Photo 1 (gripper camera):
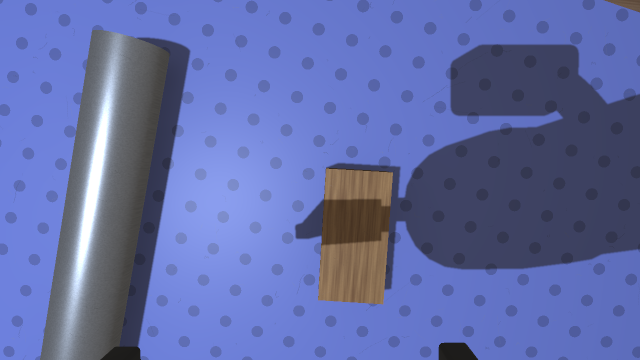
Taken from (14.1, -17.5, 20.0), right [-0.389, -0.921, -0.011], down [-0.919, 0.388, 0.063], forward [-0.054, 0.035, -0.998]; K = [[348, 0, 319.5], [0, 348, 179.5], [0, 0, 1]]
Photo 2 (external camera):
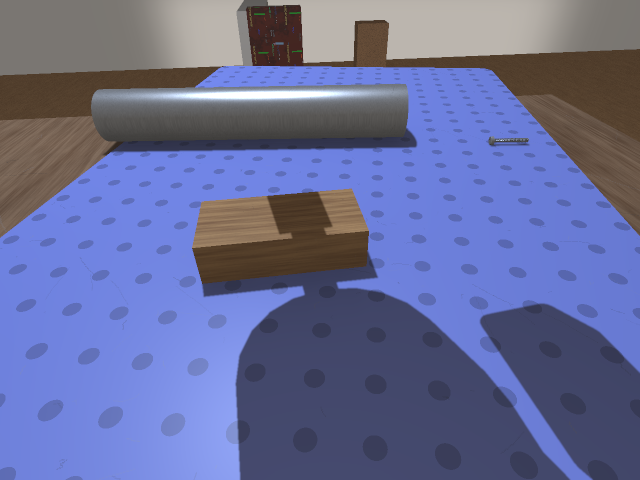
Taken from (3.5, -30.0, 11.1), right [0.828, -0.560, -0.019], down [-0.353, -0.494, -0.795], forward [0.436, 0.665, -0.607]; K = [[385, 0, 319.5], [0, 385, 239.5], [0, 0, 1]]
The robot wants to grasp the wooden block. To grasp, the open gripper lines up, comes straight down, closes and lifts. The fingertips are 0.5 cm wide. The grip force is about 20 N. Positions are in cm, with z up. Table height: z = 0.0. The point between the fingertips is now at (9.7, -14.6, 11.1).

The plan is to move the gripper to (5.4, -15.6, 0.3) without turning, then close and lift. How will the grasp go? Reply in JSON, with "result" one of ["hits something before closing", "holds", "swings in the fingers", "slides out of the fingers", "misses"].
{"result": "misses"}

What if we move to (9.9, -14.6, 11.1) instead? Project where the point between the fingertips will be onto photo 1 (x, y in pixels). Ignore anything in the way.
(285, 348)

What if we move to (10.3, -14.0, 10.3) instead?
(262, 329)

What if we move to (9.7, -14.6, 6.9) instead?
(300, 294)
